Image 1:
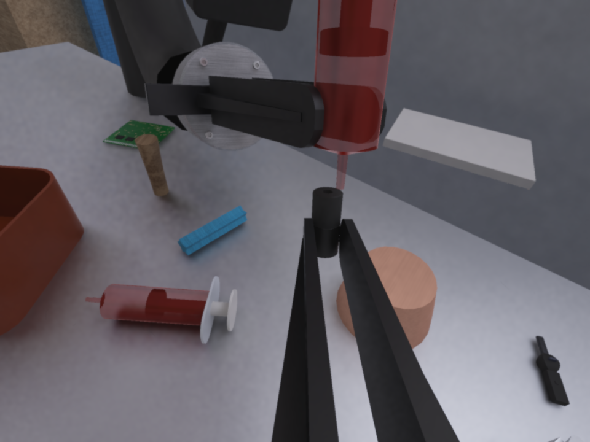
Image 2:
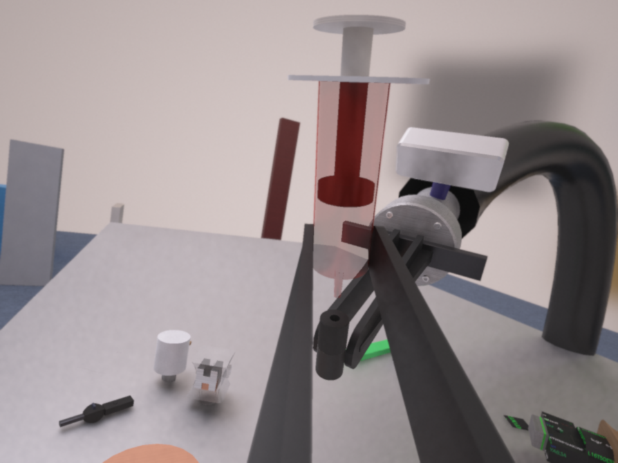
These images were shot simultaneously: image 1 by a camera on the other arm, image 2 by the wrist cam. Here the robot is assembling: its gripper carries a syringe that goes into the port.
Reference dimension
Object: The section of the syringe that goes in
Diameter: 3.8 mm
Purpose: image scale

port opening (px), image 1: (327, 191)
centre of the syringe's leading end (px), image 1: (340, 188)
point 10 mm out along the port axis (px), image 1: (329, 167)
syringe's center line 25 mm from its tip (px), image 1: (346, 119)
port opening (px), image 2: (334, 318)
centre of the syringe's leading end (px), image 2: (337, 296)
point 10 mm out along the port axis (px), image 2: (337, 297)
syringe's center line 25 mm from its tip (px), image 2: (341, 244)
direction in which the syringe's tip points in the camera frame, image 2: [-0.03, 0.91, 0.42]
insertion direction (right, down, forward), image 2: [-0.06, 0.92, 0.39]
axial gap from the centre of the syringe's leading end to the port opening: 4.6 mm
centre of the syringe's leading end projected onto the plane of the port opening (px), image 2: (336, 304)
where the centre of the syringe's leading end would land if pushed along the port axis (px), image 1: (339, 199)
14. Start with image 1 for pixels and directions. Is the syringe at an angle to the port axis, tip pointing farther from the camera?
no
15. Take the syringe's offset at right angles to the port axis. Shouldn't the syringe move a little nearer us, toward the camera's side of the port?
No
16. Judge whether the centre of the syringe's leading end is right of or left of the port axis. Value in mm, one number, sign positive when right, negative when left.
4.6
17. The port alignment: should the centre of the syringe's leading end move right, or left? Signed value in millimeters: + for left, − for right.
4.6
